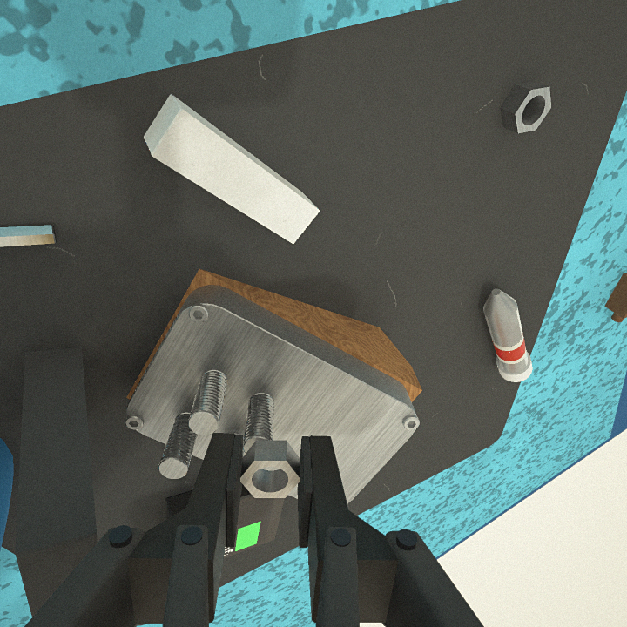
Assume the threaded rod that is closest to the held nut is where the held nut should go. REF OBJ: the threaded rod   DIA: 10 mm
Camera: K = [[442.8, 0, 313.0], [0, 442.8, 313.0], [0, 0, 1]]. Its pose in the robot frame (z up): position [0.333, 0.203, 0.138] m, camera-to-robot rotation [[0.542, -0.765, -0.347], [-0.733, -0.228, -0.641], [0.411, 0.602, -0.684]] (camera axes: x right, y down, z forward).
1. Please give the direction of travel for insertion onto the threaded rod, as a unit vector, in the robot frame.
[0.00, -0.44, -0.90]
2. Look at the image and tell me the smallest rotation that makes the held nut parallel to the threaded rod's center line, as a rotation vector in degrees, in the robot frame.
[-1, 2, -1]
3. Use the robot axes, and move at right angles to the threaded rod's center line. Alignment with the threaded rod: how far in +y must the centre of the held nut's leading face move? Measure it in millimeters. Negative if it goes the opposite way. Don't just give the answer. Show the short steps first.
Move right ≈ -4.6 mm, along [0.46, -0.80, 0.39]
Move away from the camera ≈ 2.7 mm, along [-0.89, -0.41, 0.20]
y: -4.6 × -0.8 + 2.7 × -0.41 = 2.6 mm
Answer: 2.6
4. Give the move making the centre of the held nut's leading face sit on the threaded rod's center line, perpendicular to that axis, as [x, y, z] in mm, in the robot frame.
[-4.5, 2.6, -1.3]
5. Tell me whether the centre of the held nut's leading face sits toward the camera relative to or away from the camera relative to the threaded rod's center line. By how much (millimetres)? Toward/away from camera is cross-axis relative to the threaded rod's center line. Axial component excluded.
Toward, 2.7 mm
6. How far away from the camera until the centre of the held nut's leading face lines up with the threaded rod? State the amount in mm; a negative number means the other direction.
2.7
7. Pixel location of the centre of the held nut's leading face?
(271, 458)
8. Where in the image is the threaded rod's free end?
(257, 448)
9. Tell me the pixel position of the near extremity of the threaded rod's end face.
(258, 437)
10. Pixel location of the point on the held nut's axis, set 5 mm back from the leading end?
(270, 470)
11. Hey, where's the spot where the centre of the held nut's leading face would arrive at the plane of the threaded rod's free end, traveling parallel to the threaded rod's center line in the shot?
(272, 442)
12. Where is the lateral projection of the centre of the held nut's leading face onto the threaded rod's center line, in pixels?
(256, 464)
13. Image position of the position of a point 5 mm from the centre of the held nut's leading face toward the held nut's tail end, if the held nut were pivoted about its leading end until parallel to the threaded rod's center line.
(270, 470)
